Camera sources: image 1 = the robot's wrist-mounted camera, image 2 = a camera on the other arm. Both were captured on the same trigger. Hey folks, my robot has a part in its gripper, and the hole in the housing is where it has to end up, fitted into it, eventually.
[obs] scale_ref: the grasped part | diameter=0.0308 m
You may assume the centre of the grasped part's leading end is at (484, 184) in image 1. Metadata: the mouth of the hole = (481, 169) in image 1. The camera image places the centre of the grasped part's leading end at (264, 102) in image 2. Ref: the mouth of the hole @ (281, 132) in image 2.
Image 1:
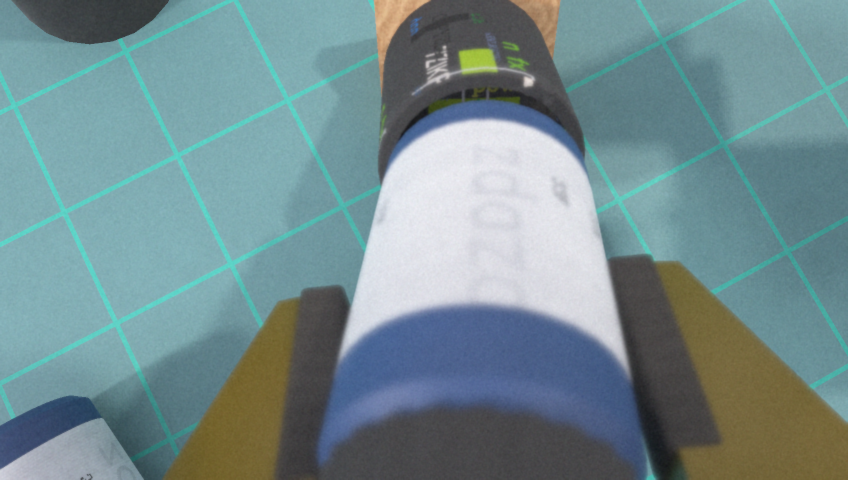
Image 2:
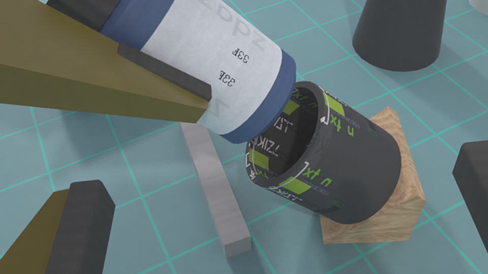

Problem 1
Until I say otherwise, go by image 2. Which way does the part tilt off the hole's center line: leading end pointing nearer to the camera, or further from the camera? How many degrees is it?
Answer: nearer, 5 degrees
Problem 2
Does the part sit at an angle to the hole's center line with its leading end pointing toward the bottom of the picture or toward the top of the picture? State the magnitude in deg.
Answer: down, 5 degrees
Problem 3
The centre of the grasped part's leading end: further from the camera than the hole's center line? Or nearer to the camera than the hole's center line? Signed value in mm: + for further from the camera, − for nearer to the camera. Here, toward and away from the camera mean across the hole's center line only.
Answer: -2.8
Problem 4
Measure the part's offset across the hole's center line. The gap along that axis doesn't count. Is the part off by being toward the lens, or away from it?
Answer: Toward the lens, 2.8 mm.
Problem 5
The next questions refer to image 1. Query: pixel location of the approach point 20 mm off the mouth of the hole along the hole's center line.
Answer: (494, 244)
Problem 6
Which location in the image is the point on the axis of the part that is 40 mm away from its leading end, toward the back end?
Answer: (479, 405)
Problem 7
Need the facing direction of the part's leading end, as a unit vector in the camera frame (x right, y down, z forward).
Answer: [0.08, -0.65, 0.75]
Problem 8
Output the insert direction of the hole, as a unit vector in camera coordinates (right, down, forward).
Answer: [-0.03, -0.66, 0.75]
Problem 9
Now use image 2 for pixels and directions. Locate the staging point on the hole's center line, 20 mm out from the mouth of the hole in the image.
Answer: (231, 104)
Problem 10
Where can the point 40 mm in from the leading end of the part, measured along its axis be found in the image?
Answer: (150, 20)
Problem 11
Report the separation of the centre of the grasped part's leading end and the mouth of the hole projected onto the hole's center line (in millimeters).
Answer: 12.3 mm
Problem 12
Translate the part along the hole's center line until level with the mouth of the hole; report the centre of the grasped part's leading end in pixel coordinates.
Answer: (293, 120)
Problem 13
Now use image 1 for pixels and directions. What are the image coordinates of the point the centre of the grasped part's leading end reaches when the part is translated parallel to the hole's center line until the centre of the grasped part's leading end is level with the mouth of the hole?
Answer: (477, 141)
